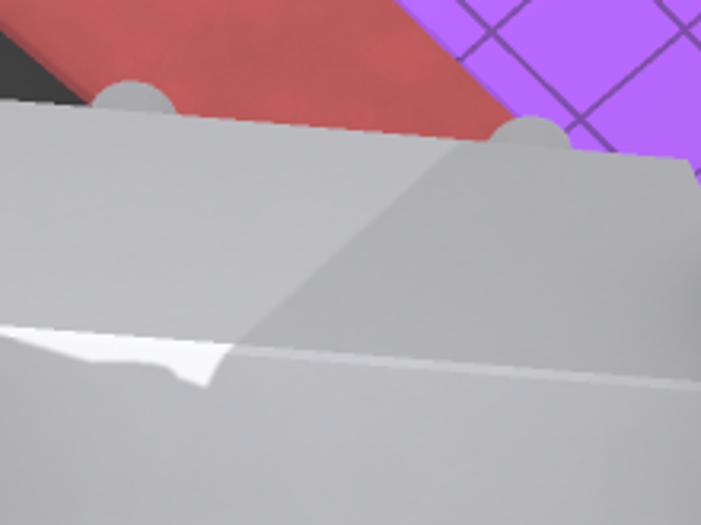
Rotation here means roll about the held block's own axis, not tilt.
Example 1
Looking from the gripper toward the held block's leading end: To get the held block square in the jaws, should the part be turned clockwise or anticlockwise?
anticlockwise
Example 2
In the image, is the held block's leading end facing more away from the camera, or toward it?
away
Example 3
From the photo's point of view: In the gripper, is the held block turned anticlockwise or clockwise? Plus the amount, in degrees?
6.4 degrees clockwise
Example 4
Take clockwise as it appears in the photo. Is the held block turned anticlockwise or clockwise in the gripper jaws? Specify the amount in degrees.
6.4 degrees clockwise
